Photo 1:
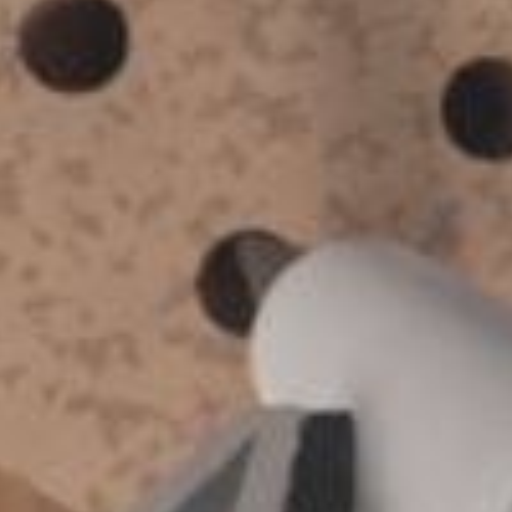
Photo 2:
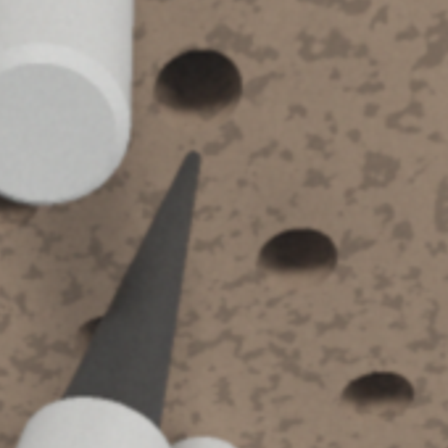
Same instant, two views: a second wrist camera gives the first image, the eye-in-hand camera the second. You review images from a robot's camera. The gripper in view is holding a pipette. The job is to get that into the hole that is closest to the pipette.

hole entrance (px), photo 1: (251, 283)
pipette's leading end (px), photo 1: (247, 246)
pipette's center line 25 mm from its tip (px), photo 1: (288, 282)
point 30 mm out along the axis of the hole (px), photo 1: (231, 319)
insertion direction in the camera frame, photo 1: [-0.12, 0.03, 0.99]
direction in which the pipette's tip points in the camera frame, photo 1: [-0.31, -0.01, 0.95]
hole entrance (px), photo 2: (197, 90)
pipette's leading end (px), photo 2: (193, 158)
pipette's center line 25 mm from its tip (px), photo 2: (156, 271)
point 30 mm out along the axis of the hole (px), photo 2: (204, 233)
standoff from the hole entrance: 8 mm
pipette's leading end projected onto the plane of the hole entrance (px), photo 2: (191, 122)
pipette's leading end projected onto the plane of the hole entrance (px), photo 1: (252, 239)
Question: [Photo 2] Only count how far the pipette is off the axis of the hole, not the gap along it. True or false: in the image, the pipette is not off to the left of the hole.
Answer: False
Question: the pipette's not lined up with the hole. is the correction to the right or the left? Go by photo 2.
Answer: to the right
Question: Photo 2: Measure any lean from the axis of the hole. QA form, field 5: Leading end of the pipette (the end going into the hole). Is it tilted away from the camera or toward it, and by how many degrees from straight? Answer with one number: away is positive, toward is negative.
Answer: 4°
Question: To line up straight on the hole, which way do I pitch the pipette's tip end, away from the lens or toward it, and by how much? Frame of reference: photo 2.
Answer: Toward the lens, 4°
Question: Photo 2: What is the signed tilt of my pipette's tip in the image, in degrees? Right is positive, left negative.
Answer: 10°
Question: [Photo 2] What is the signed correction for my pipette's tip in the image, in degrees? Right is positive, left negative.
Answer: -10°
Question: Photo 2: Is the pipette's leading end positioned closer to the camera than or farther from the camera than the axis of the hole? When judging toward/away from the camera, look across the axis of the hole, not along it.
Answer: farther
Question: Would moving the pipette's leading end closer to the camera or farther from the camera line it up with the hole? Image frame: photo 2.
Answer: closer
